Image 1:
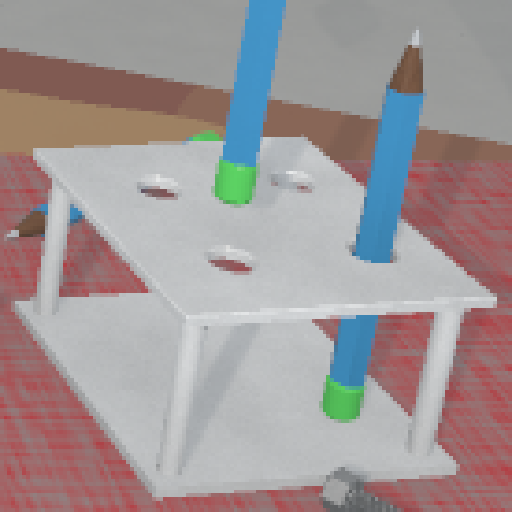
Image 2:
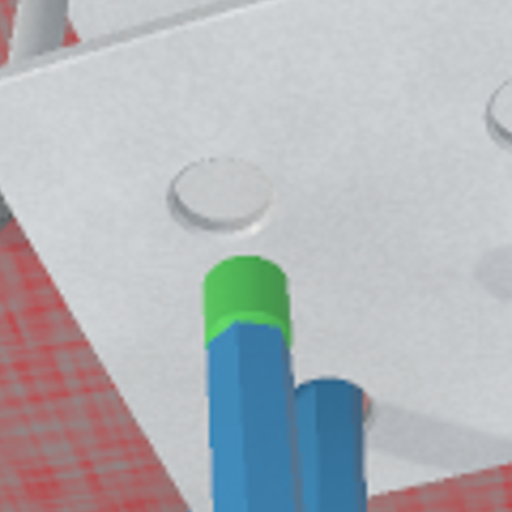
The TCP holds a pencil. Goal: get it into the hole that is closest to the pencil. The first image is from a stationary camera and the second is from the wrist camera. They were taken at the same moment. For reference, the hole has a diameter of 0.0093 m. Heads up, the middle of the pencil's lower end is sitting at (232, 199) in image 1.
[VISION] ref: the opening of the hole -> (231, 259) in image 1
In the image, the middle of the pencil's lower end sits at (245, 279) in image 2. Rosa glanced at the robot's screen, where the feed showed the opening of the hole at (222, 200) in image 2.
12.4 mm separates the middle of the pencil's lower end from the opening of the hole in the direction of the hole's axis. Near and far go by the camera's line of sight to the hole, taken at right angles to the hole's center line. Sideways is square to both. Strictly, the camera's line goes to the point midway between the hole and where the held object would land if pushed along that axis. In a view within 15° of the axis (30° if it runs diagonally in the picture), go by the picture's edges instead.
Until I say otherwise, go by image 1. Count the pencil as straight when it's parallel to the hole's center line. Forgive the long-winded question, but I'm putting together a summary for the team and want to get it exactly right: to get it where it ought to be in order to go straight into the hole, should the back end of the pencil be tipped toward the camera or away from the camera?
Toward
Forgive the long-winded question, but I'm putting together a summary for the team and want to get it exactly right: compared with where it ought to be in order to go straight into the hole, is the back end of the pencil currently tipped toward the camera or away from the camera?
Away
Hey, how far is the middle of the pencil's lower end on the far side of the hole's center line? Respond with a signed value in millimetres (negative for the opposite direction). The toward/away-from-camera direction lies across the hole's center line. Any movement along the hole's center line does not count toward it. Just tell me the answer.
+2
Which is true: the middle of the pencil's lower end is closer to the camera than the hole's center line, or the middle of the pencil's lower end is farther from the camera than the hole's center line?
Farther
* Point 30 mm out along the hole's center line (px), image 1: (254, 127)
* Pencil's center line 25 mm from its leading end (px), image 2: (257, 491)
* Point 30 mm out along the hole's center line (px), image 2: (214, 433)
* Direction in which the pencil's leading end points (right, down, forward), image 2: [-0.10, -0.74, 0.66]
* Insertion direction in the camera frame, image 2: [-0.05, -0.73, 0.68]
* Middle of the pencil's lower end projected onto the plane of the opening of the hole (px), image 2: (246, 189)
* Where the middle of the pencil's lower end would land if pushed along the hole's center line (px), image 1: (222, 253)
